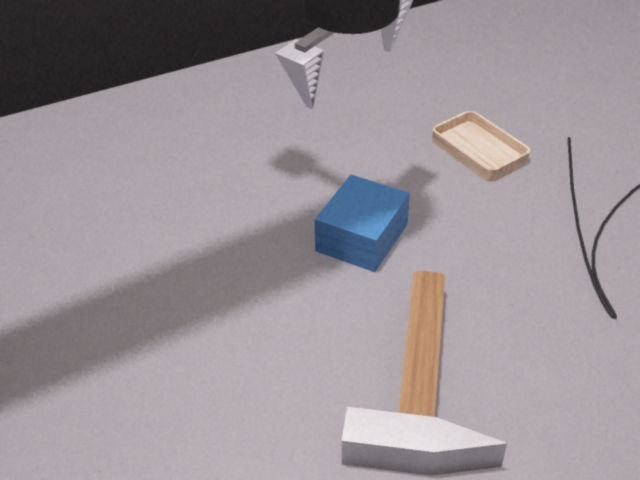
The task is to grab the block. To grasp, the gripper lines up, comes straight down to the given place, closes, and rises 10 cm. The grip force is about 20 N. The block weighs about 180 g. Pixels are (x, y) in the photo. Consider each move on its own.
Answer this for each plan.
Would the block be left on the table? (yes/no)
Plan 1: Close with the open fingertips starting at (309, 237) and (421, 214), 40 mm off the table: yes
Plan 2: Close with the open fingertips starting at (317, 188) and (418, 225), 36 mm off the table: no
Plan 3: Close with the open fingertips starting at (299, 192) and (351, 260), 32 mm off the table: yes
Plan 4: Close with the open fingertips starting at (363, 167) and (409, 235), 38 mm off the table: yes
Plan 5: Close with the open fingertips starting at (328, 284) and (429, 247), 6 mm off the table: yes
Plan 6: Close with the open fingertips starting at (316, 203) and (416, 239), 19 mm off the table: no
